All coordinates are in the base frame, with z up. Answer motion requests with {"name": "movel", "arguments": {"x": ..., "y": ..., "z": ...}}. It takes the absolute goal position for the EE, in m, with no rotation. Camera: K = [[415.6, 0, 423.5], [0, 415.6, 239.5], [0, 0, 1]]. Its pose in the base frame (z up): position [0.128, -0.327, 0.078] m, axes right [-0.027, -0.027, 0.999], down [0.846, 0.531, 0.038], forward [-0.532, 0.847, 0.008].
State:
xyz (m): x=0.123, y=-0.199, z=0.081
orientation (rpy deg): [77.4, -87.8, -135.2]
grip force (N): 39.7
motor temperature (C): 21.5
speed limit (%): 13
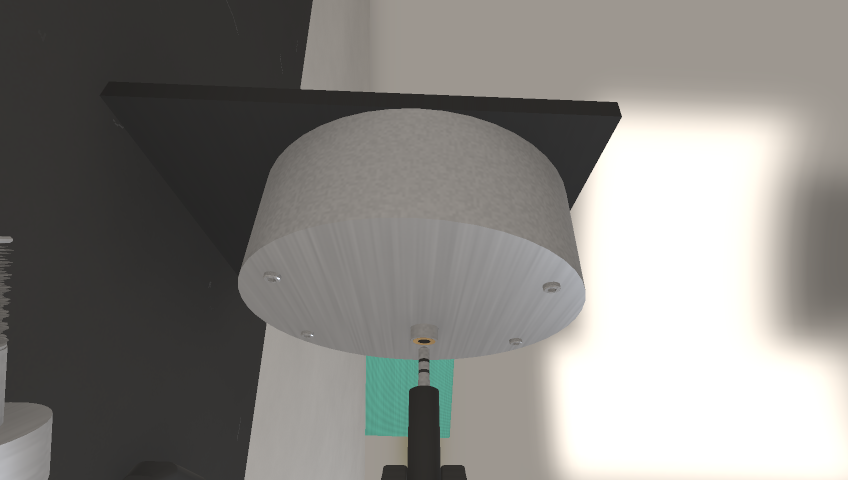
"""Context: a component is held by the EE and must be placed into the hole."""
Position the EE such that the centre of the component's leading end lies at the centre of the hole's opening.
{"name": "movel", "arguments": {"x": 0.121, "y": -0.200, "z": 0.081}}
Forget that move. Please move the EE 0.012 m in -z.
{"name": "movel", "arguments": {"x": 0.123, "y": -0.199, "z": 0.069}}
